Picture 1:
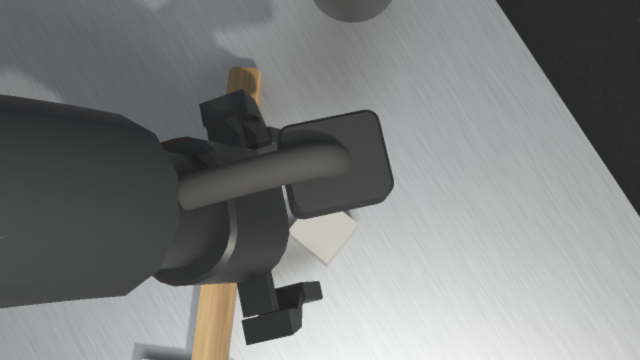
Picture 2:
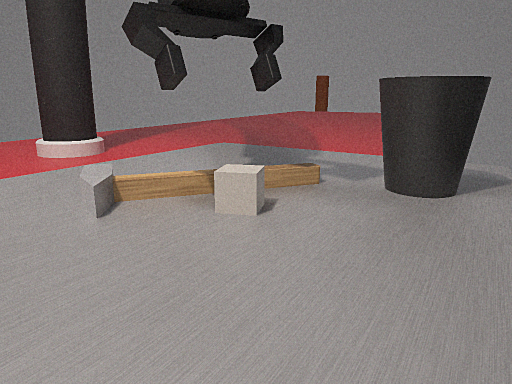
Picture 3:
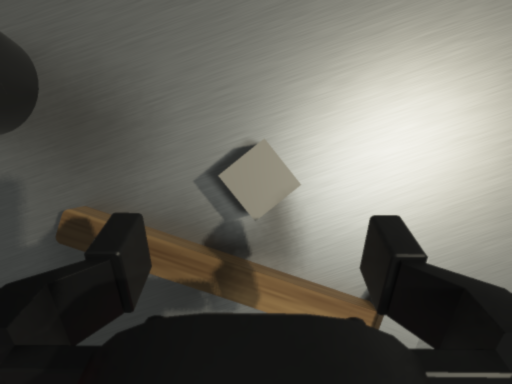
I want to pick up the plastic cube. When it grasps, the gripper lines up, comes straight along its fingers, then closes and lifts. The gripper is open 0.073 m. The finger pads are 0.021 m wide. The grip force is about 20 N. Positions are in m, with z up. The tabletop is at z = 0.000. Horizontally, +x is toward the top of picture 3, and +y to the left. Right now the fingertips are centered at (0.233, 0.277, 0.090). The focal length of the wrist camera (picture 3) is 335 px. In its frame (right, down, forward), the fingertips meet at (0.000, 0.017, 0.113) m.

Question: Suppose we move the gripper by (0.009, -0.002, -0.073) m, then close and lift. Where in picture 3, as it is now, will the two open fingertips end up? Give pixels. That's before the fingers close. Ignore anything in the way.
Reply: (193, 196) and (325, 198)

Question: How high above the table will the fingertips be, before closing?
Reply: 0.017 m

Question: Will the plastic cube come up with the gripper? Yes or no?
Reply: Yes
